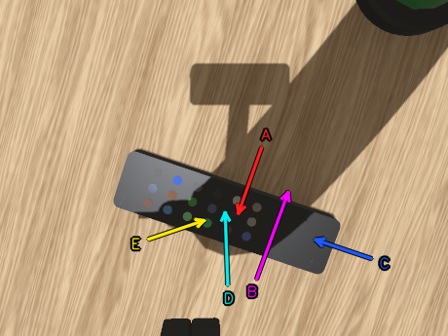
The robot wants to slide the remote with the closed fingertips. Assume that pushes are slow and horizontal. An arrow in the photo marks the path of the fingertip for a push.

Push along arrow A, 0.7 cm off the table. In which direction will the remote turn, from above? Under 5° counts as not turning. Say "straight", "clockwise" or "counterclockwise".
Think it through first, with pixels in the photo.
The push goes from (261, 147) to (238, 213).
In the photo, it goes mostly down.
The center of mass is at (226, 210).
The push's line passes right of the center of mass.
Pushing down, right of the center of mass, turns it clockwise.
Answer: clockwise
